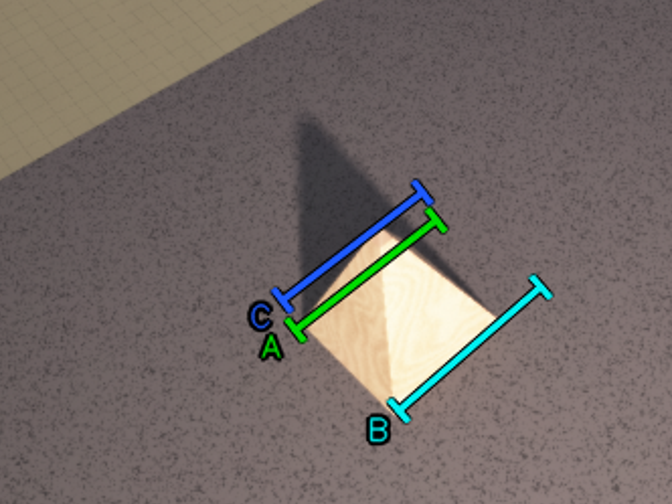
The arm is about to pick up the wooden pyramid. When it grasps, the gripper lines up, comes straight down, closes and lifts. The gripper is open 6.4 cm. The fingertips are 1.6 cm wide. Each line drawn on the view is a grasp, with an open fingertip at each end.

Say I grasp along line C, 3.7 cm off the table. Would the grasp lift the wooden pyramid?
Yes.
